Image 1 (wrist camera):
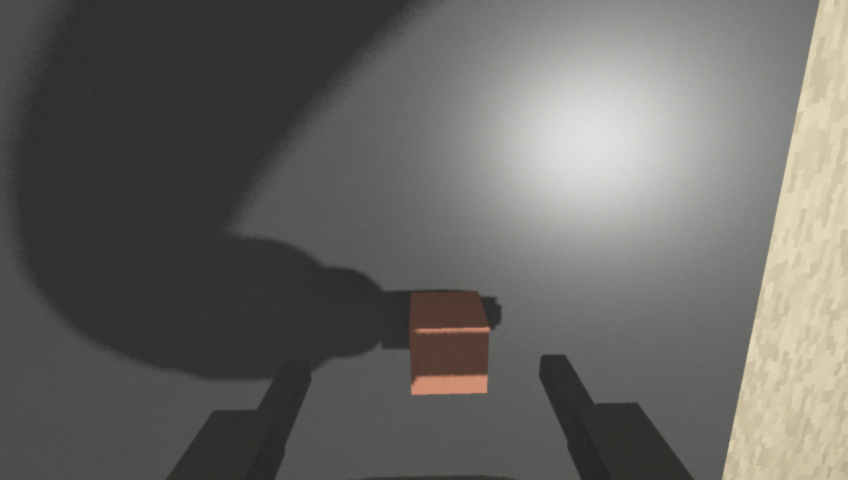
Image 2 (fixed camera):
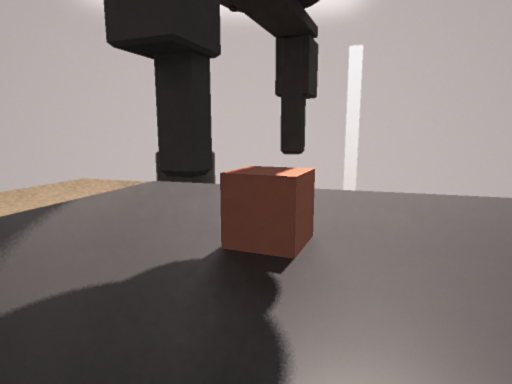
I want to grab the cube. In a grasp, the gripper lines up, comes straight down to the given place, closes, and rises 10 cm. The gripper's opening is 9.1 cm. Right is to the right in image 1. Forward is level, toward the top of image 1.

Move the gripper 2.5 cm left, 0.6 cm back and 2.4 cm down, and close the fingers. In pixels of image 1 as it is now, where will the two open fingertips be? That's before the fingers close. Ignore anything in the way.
[272, 346] and [467, 343]

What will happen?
A finger hits the cube on the way in.

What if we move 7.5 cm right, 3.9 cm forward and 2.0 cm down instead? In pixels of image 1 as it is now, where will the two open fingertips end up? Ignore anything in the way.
[495, 258] and [712, 254]

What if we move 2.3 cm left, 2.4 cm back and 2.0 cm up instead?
[240, 457] and [486, 453]

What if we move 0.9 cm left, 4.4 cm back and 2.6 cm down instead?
[316, 406] and [496, 403]
